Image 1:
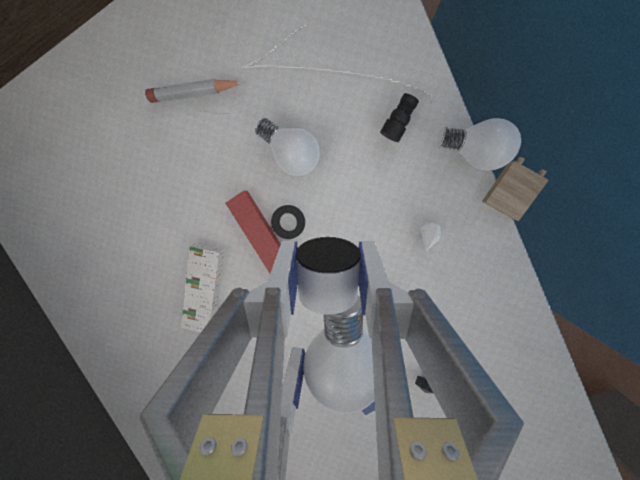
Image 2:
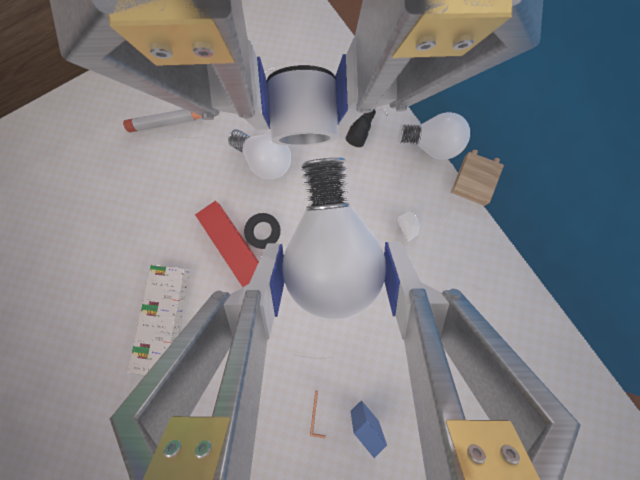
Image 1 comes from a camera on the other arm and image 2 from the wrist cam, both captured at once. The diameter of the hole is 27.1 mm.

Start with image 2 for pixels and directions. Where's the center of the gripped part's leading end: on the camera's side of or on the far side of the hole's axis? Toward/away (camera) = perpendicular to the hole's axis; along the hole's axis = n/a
Far side

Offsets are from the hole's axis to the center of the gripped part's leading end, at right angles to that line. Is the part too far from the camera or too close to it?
Too far from the camera, by 5.7 mm.

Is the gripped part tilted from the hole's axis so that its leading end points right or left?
Left

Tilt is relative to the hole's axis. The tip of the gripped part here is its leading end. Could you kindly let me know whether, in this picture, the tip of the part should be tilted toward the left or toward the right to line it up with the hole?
The tip should be tilted toward the right.

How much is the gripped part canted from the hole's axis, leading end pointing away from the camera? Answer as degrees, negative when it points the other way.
0

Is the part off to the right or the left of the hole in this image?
The right

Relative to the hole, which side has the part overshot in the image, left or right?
Right
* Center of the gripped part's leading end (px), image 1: (342, 302)
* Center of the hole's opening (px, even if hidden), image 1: (327, 293)
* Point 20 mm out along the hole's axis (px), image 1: (327, 318)
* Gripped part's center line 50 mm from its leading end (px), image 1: (343, 356)
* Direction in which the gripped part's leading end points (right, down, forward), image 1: [-0.05, -0.88, -0.48]
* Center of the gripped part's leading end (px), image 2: (323, 161)
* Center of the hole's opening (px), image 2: (304, 139)
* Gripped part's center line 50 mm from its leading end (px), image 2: (332, 250)
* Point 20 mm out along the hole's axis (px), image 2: (307, 178)
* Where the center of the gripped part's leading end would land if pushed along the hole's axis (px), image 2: (322, 140)
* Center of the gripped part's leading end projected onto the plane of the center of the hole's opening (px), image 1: (343, 288)

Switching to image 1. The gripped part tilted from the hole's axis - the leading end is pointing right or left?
Left

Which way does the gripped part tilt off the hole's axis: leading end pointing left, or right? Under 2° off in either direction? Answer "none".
Left
